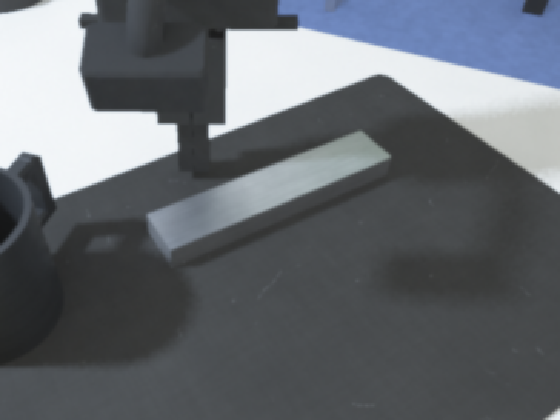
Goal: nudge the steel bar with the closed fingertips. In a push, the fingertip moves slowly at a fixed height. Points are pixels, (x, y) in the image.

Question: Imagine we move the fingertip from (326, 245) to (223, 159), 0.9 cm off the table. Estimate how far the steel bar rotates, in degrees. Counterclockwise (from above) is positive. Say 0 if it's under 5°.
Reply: -31
